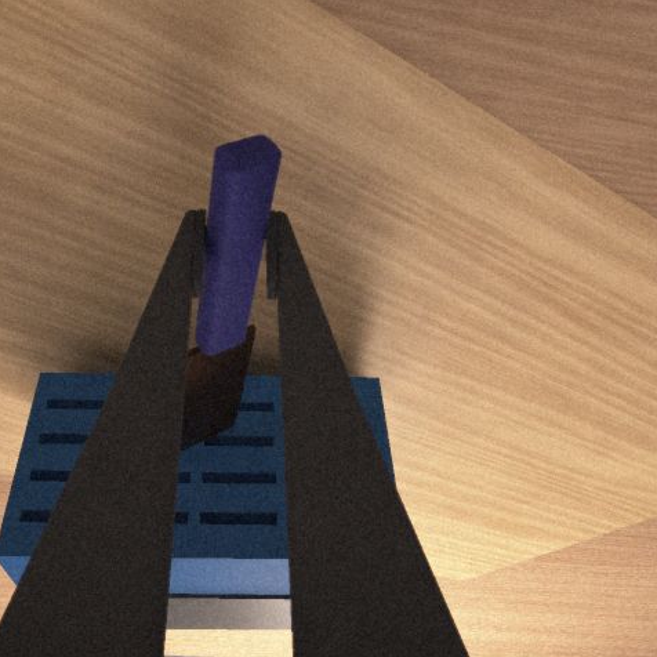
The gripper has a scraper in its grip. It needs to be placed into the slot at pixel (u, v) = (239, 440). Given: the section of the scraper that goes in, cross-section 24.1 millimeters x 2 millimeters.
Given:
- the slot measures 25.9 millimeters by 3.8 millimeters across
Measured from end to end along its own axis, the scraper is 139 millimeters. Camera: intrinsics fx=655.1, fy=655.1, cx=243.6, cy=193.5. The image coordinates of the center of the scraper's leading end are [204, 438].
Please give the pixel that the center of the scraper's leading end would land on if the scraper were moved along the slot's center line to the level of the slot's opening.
[204, 440]
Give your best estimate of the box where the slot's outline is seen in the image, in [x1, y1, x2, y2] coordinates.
[203, 435, 275, 446]
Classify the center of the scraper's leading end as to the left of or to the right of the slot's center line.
Left
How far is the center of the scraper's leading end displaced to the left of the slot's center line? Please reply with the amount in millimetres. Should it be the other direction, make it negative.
13
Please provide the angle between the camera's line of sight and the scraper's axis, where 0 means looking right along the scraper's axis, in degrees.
25
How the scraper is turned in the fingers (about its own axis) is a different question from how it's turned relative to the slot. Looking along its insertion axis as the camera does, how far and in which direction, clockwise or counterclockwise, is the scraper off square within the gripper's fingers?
It's 29° counterclockwise off square in the fingers.
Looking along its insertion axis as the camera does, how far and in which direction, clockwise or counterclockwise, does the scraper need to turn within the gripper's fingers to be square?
It needs to turn 29° clockwise in the fingers.
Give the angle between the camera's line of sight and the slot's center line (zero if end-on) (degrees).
25
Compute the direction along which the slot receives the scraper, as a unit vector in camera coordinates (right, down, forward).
[-0.02, 0.71, 0.70]
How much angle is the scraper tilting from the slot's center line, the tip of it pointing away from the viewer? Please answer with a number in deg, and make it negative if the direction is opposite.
0
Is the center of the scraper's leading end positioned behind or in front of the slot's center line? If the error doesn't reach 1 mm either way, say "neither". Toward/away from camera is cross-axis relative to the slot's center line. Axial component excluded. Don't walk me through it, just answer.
neither
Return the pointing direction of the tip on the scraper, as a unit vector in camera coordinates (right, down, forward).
[-0.11, 0.71, 0.69]
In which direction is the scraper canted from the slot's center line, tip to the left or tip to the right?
Left
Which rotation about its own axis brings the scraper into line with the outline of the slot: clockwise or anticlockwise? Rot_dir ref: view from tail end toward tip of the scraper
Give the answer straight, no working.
Clockwise
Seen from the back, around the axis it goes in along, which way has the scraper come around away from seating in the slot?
Counterclockwise
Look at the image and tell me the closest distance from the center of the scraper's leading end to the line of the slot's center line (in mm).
13
